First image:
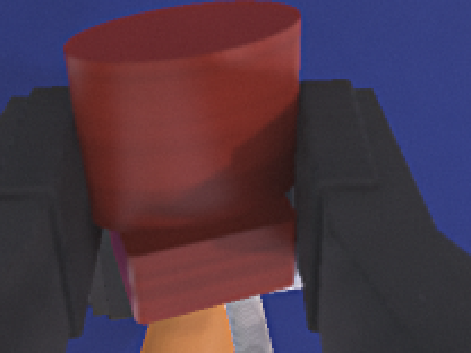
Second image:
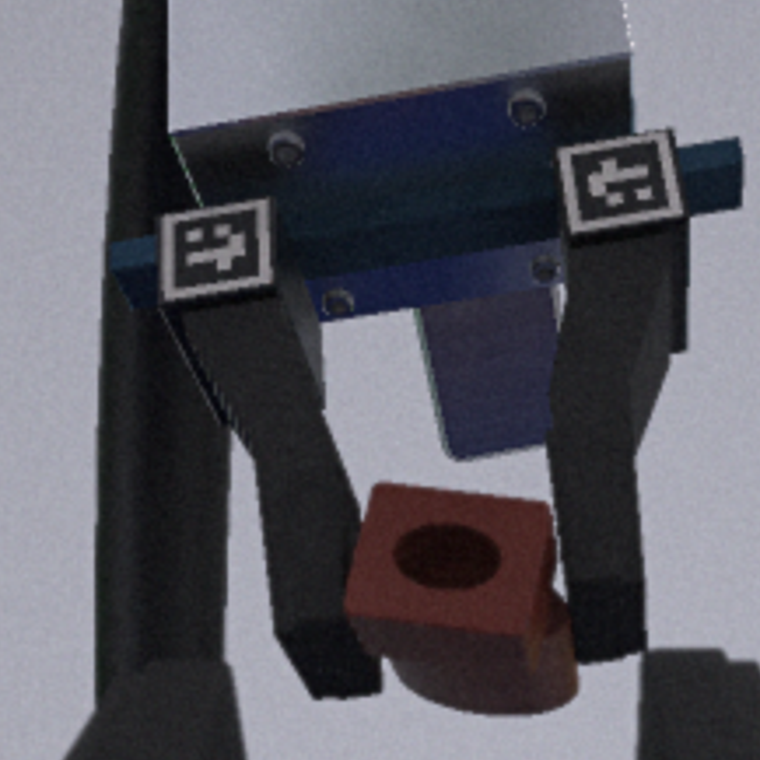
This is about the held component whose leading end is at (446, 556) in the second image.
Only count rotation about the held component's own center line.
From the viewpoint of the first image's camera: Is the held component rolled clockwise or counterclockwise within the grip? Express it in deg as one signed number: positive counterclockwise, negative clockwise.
17
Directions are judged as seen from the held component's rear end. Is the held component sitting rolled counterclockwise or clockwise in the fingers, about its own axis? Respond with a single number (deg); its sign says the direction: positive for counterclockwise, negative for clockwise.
17
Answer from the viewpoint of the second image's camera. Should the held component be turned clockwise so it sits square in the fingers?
No
